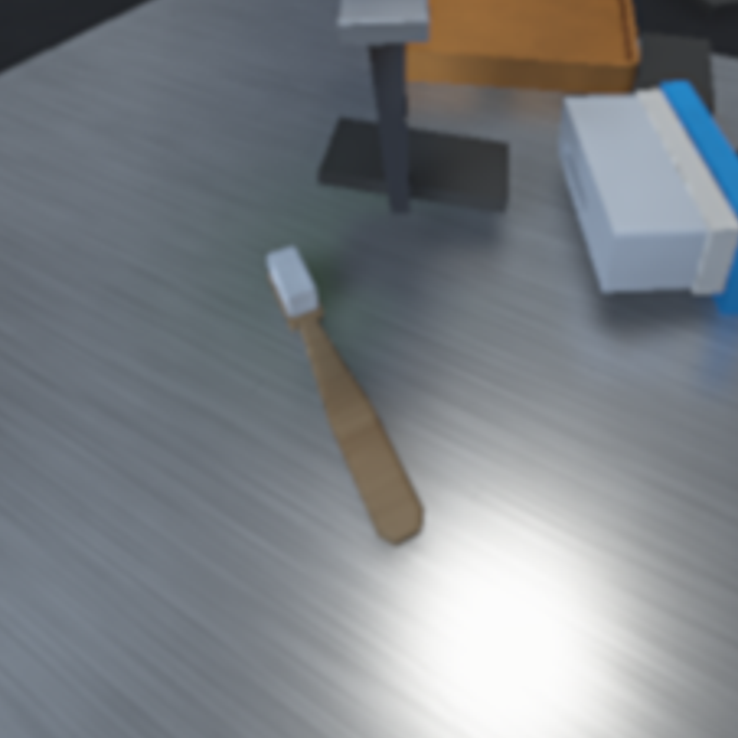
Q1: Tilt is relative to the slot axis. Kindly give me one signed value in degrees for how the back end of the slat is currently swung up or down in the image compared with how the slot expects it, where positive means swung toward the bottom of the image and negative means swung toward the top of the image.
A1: -10.9°
